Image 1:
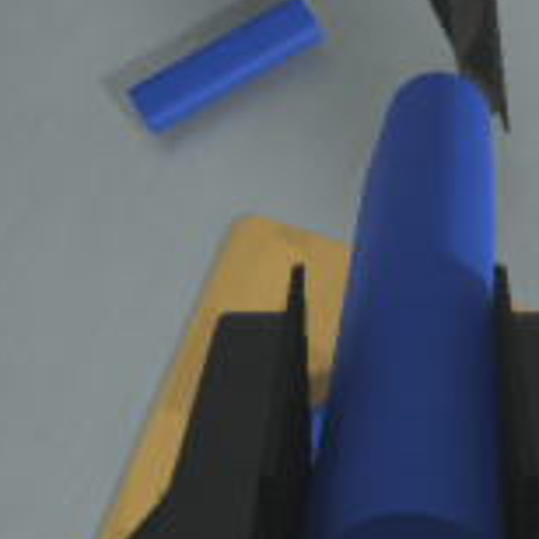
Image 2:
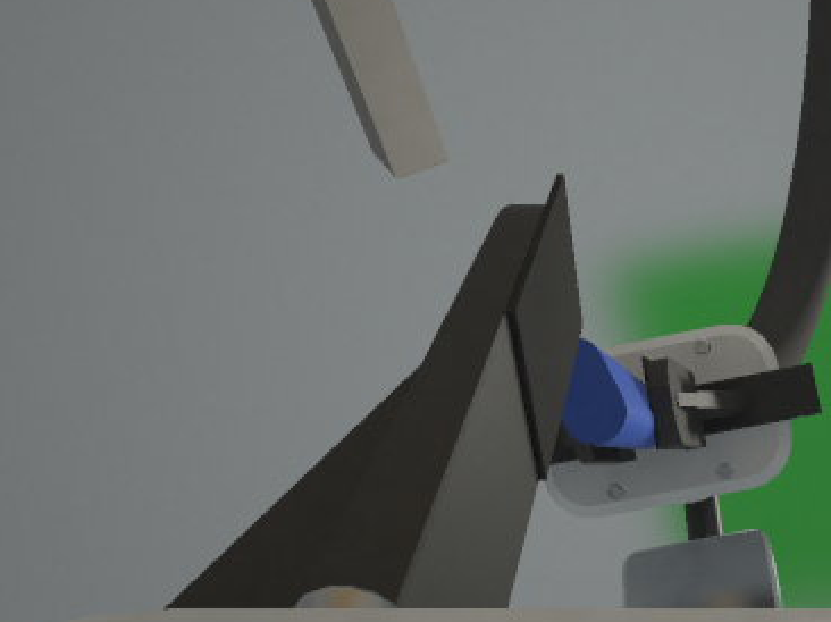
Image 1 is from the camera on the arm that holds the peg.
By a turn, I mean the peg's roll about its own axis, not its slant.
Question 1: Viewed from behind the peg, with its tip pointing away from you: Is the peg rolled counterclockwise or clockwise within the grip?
Clockwise
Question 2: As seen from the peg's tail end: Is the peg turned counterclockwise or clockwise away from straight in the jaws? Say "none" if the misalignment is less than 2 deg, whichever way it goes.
Clockwise
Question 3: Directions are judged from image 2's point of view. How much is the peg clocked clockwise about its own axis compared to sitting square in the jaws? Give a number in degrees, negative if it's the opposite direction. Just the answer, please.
-18
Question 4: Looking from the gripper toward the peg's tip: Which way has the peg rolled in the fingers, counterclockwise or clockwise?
Clockwise
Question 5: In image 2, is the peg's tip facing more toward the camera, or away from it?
Toward
